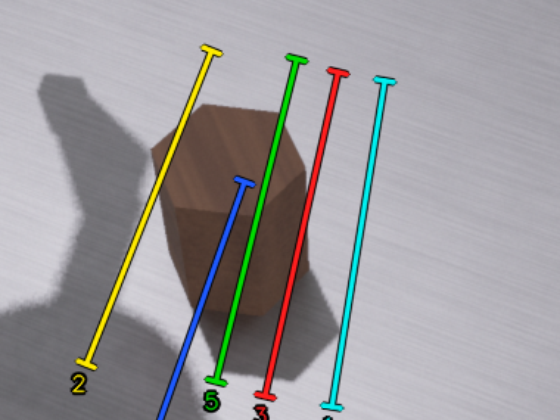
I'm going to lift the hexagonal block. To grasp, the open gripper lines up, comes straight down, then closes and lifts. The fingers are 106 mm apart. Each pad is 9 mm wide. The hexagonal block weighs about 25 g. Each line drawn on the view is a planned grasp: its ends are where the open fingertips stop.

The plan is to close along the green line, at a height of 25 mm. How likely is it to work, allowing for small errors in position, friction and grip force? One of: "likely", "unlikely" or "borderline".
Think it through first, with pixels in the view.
Open fingertips: (215, 381) and (296, 59)
Way in: clear.
The fingers overlap it by 18 mm from their tips.
Width at the pads: 33 mm
Once gripped, the pads press on it head-on.
Weight: about 25 g
Center of mass: (233, 212), 7 mm horizontally from the middle of where it's gripped
The pads can hold that.
Answer: likely
